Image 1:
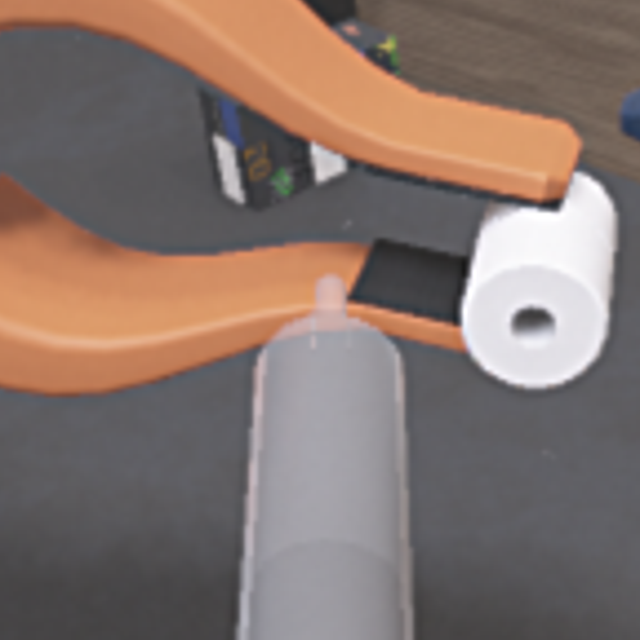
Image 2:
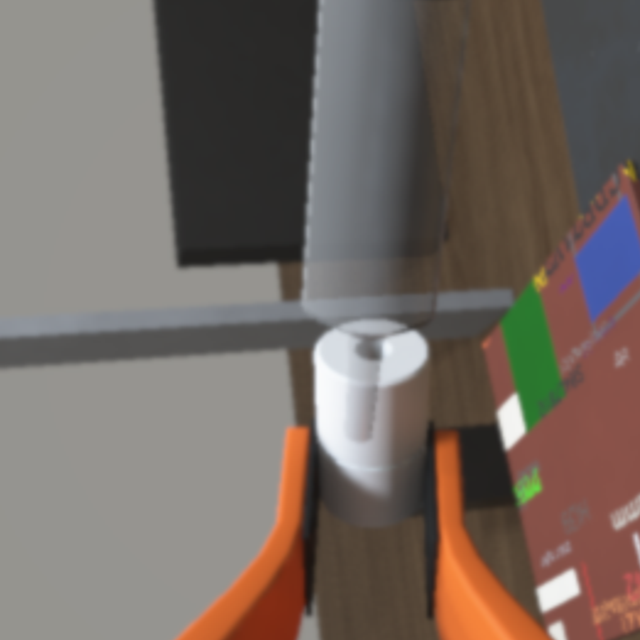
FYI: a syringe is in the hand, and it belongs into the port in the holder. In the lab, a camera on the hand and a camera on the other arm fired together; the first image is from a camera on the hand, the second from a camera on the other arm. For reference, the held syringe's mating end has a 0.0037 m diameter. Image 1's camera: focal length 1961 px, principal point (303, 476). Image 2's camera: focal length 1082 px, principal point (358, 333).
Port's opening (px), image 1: (533, 326)
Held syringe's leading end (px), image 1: (330, 288)
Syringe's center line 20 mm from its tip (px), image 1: (329, 406)
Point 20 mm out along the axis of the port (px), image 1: (516, 428)
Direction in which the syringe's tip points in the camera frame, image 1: [0.02, -0.61, 0.79]
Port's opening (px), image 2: (372, 349)
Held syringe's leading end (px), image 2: (357, 435)
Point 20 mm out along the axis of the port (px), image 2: (373, 206)
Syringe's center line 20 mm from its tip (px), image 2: (372, 262)
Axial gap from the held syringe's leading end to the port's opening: 3 mm
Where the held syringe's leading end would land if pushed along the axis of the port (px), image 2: (357, 454)
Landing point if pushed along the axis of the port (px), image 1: (335, 276)
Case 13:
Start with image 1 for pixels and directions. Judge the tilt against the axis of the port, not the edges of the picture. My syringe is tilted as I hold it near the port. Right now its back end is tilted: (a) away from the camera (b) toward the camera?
a
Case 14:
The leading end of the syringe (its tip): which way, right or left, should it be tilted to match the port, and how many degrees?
Right, 10°
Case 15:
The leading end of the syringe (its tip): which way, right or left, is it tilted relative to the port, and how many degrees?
Left, 10°
